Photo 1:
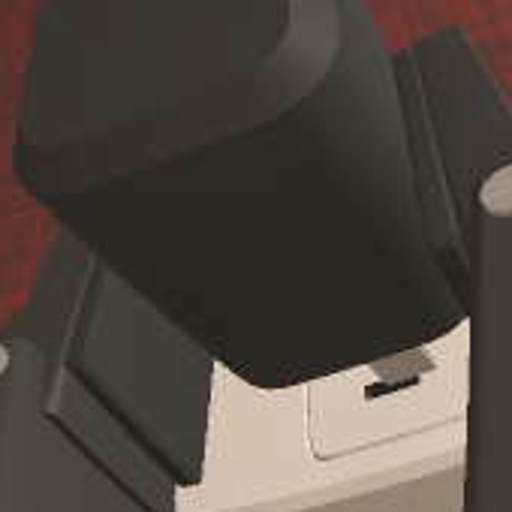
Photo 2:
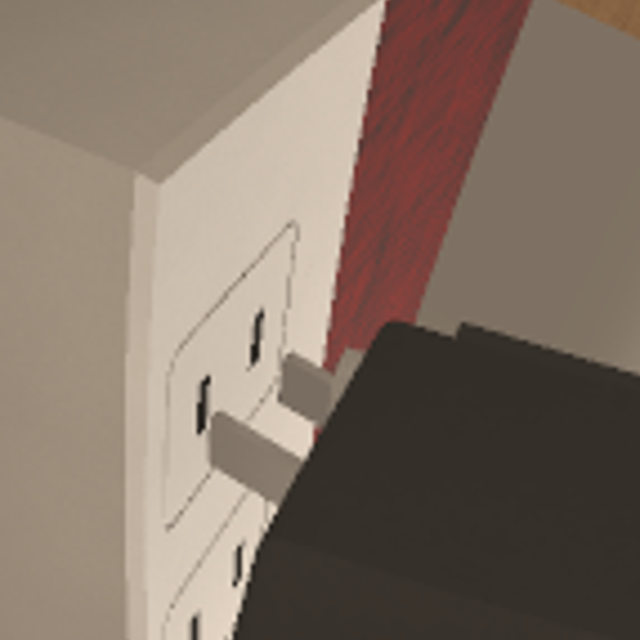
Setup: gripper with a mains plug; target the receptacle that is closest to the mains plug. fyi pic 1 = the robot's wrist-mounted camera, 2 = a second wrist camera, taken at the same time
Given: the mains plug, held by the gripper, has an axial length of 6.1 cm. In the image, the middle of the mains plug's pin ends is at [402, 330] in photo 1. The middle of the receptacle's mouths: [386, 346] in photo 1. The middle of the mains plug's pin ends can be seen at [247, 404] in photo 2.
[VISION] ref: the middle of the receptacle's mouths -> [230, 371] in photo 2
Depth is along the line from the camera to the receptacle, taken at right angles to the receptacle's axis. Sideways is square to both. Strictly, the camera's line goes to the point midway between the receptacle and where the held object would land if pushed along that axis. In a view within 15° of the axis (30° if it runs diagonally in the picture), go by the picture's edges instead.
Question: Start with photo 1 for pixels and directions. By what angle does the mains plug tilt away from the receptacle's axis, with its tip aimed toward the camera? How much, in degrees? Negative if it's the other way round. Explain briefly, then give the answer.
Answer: If it were straight, the mains plug would be seen about 42° from end-on
It's seen about 31° from end-on
Its tail end leans 42 - 31 = 11° toward the camera, so its tip points away from the camera
Final answer: -11

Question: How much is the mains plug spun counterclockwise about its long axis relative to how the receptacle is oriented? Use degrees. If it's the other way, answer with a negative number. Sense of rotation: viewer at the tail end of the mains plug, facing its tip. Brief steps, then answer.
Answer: Across its tip, its midline runs from [379, 338] to [426, 322]
Matched to the receptacle, that would run from [379, 338] to [426, 322]
So it's rolled about 0°
Final answer: 0

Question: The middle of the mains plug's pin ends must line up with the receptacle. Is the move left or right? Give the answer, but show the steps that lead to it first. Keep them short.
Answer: Tip at [402, 330], receptacle at [386, 346]
Gap along the axis ≈ 2.4 mm
Pushed straight in, it lands at [409, 340]
Its miss has a component of 22.6 px right
Scale that way ≈ 7.86 px/mm
Offset = 22.6 / 7.86 = 2.9 mm
Final answer: Left

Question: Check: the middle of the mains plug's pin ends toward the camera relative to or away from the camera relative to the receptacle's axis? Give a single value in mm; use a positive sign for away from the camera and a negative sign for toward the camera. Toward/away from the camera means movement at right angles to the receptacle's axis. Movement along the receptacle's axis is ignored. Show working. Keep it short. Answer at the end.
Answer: Photo 1: tip at [402, 330], receptacle at [386, 346]
Photo 2: tip at [247, 404], receptacle at [230, 371]
Let g be the gap along the axis, d the offset away from photo 1's camera, and s the offset to the right in photo 1
s ≈ 2.9 mm
In photo 1 it looks 0.6 mm out along the axis: 0.67 g + 0.75 d - 0.01 s = 0.6
In photo 2 it looks 2.9 mm out along the axis: 0.95 g + 0.14 d + 0.27 s = 2.9
Solving: g = 2.4 mm, d = -1.3 mm
Final answer: -1.3
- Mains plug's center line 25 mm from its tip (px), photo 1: [325, 235]
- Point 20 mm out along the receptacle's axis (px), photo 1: [319, 253]
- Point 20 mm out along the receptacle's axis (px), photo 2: [407, 440]
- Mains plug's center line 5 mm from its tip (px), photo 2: [285, 427]
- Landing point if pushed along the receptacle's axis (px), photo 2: [227, 396]
